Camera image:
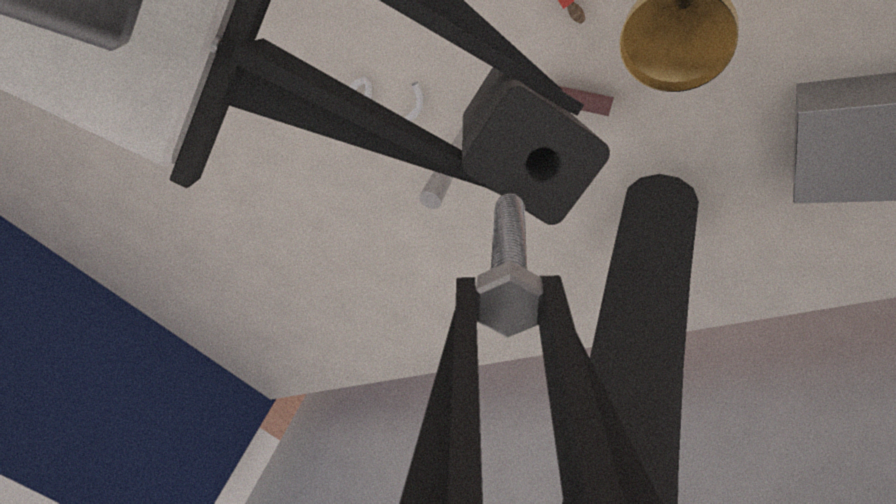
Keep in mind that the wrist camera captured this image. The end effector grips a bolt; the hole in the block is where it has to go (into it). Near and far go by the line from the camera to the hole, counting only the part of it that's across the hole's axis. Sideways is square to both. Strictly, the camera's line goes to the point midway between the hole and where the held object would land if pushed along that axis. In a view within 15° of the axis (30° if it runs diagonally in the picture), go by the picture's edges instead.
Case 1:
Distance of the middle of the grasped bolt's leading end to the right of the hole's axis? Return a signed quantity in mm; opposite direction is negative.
-11.9

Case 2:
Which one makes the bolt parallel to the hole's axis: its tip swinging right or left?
left

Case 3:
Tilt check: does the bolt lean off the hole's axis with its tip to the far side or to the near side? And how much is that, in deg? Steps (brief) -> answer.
Tip at (509, 206)
30 mm back along its center line: (509, 260)
If it were straight, that would be at (519, 248)
The difference has a component of 8.0 px to the far side
At about 4.26 px/mm, that's 8.0 / 4.26 = 1.9 mm
Its tail end leans asin(1.9 / 30) = 4° that way, so its tip points to the near side
So: near side, 4°

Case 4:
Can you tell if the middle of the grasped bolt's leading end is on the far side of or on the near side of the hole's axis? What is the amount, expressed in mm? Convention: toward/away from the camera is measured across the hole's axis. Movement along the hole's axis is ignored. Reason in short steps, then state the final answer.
Tip at (509, 206), hole at (542, 164)
Gap along the axis ≈ 1.9 mm
Pushed straight in, it lands at (509, 204)
Its miss has a component of 24.9 px to the far side
Scale that way ≈ 3.65 px/mm
Offset = 24.9 / 3.65 = 6.8 mm
So: far side, 6.8 mm
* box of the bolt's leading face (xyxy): [495, 193, 524, 219]
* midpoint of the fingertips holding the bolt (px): (506, 288)
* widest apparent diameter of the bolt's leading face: 29 px
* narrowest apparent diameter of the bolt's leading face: 27 px
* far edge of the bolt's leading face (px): (514, 219)
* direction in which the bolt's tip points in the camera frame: [0.09, -0.47, 0.88]
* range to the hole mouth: 15.2 cm
